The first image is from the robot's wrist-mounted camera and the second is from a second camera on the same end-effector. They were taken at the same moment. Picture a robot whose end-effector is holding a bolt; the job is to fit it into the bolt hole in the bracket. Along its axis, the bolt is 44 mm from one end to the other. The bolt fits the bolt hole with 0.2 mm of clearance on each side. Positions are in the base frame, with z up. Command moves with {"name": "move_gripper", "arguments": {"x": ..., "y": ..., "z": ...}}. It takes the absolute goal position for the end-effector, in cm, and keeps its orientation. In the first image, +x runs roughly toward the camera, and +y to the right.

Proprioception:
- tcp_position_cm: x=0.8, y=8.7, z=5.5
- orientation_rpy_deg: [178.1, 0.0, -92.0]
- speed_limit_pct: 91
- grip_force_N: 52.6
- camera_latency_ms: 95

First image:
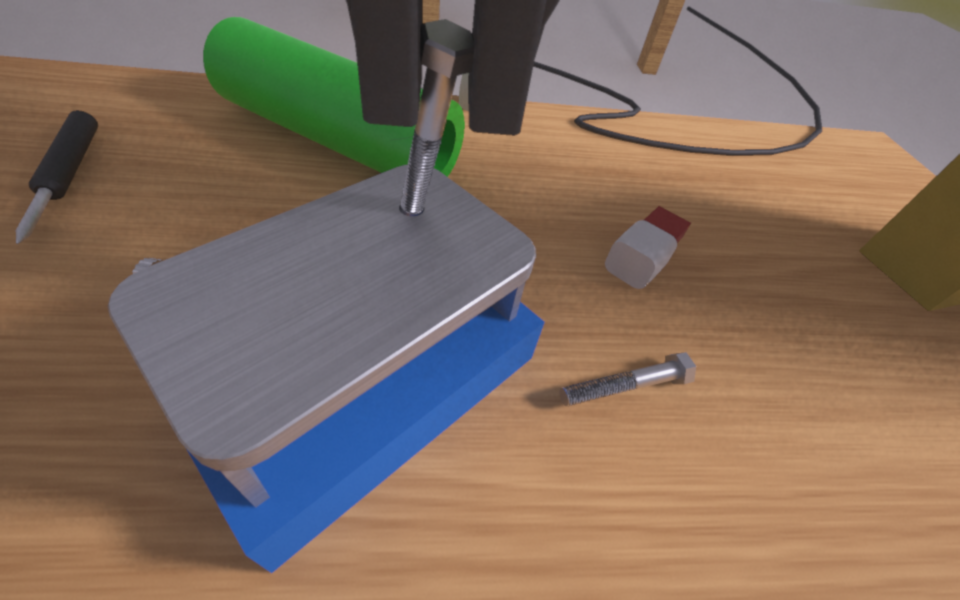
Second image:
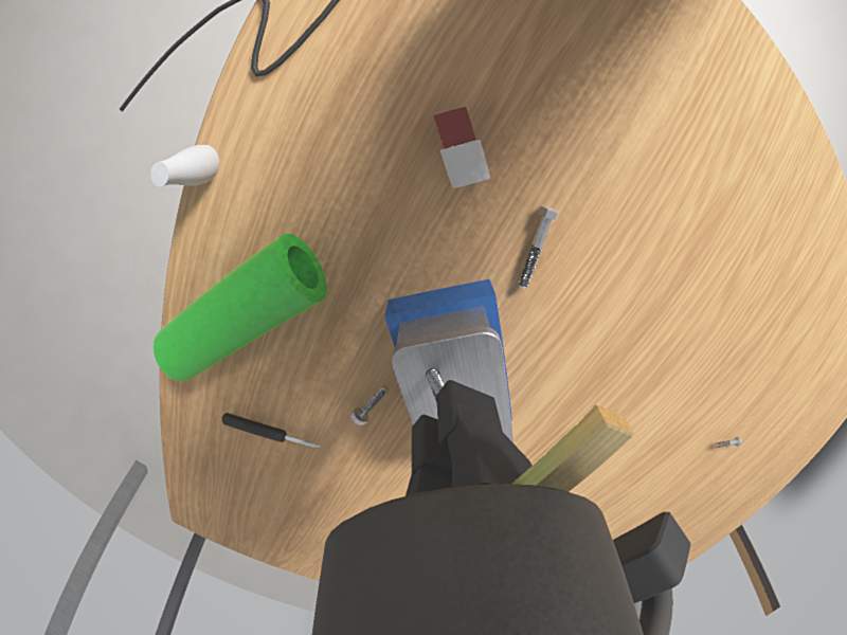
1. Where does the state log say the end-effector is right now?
x=0.8, y=8.7, z=5.5
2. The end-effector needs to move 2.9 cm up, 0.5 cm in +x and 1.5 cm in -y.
{"name": "move_gripper", "arguments": {"x": 1.3, "y": 7.2, "z": 8.4}}
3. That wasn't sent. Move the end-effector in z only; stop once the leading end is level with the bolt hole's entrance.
{"name": "move_gripper", "arguments": {"x": 0.8, "y": 8.7, "z": 5.4}}
